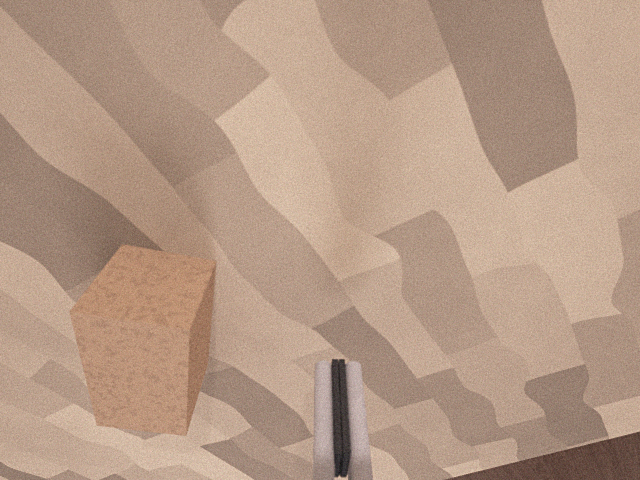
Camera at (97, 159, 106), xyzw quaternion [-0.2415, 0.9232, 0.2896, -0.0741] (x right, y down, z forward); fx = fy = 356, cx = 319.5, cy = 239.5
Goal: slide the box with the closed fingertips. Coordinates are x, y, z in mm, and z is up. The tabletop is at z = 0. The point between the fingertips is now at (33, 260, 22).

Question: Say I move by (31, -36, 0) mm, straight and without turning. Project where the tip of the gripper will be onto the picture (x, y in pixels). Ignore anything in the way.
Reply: (310, 279)

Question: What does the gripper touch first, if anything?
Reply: Nothing

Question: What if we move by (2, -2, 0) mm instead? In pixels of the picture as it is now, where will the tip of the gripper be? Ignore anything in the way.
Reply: (335, 368)
